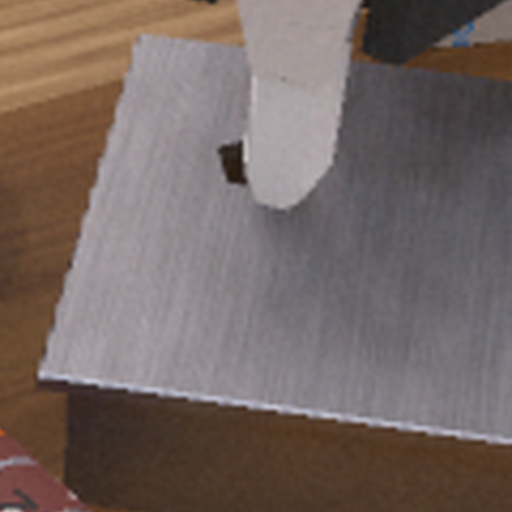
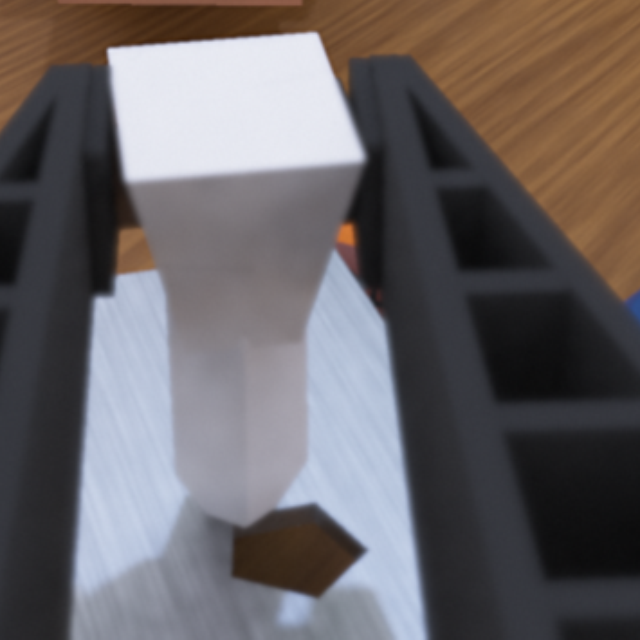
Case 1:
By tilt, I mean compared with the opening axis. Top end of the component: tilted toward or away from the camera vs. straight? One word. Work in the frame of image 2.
toward
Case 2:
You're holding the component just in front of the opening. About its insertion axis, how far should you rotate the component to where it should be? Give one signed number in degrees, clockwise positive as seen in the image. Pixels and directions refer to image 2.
-10°
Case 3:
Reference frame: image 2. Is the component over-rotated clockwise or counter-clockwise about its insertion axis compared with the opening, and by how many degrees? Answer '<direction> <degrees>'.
clockwise 10
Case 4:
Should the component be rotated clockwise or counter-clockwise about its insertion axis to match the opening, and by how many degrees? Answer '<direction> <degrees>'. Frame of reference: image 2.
counter-clockwise 10
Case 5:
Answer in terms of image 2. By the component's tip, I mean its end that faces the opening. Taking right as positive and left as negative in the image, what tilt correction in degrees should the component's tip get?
-2°
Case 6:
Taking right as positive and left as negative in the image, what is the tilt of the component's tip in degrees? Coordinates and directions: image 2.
2°
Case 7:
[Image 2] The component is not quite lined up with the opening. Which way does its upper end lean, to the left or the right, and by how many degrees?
To the left, 2°
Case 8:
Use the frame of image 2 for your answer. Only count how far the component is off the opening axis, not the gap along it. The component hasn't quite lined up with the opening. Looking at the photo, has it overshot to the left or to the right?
It has overshot to the left.
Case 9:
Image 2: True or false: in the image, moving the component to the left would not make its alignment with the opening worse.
False
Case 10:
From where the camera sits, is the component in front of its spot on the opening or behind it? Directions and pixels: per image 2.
behind
